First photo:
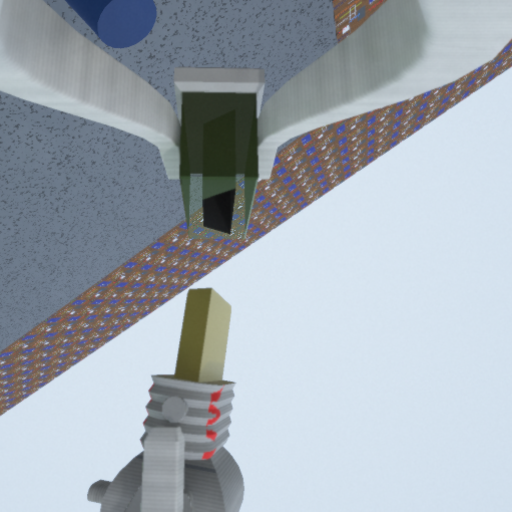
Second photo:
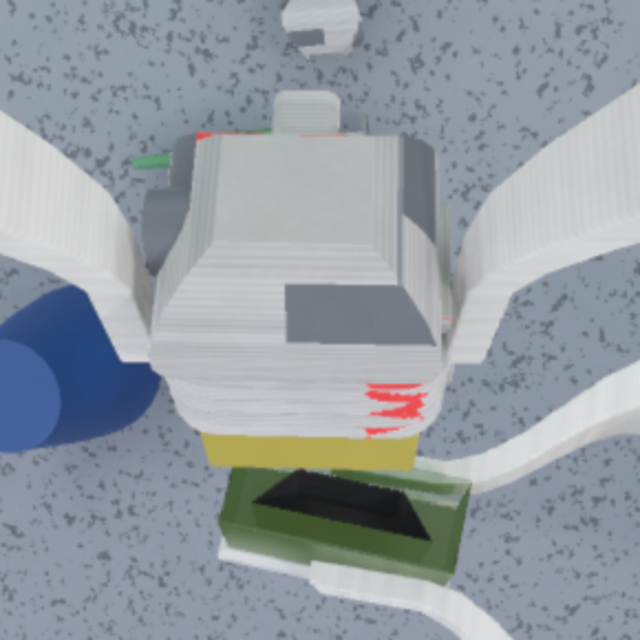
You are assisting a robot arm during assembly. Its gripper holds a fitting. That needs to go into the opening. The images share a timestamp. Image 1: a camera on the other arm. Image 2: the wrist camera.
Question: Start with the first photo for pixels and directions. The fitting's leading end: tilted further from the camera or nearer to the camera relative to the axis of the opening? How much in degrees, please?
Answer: 3° nearer
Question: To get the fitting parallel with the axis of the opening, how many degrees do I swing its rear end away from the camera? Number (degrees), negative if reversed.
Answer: -3
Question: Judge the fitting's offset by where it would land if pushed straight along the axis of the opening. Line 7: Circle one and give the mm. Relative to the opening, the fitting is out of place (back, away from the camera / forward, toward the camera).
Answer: Back, away from the camera, 5.4 mm
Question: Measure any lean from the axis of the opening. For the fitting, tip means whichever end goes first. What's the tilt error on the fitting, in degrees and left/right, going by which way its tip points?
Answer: 8° right
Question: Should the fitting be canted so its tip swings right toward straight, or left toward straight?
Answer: Left
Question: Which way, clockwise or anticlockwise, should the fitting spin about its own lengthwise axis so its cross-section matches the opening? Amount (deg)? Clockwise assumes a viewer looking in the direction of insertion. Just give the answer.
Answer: 11° clockwise
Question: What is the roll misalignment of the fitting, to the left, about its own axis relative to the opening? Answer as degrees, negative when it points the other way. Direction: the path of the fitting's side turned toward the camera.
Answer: 11
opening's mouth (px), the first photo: (217,214)
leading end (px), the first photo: (209,296)
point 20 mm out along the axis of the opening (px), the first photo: (217,305)
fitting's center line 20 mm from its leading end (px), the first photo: (196,391)
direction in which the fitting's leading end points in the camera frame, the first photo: [0.13, -0.96, 0.26]
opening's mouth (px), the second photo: (346,500)
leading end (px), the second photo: (312,448)
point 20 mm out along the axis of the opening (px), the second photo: (350,462)
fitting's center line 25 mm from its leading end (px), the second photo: (305,348)
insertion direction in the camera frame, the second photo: [-0.02, 0.24, 0.97]
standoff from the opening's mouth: 17.1 mm
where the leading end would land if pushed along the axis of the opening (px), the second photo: (312,482)
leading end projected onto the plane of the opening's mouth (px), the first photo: (210,222)
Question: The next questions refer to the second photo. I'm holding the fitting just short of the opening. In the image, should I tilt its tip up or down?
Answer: Up
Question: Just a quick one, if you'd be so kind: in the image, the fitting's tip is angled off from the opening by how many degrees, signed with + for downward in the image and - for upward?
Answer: +8°
